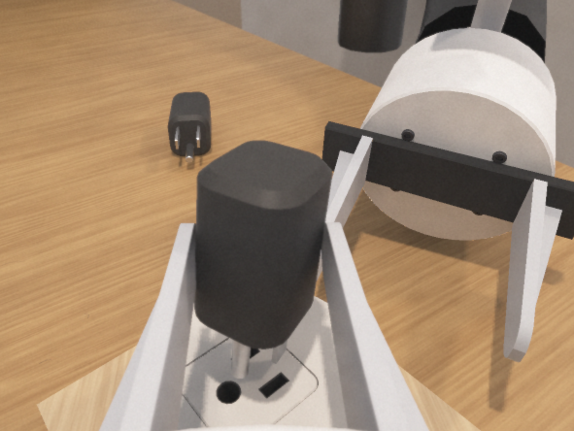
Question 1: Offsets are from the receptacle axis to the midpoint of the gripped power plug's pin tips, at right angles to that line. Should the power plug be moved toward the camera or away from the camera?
toward the camera
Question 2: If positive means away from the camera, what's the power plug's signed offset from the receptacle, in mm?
+2.9 mm
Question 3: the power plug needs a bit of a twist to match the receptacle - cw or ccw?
cw
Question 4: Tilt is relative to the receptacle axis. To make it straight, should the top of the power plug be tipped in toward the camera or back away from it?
It should be tipped 5 degrees in toward the camera.
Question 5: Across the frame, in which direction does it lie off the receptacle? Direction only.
right
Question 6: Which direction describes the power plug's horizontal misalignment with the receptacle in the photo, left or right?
Right
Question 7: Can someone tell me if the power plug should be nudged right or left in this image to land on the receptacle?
It should be nudged left.
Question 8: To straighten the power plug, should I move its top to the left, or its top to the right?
Top to the left
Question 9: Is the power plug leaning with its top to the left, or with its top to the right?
Top to the right
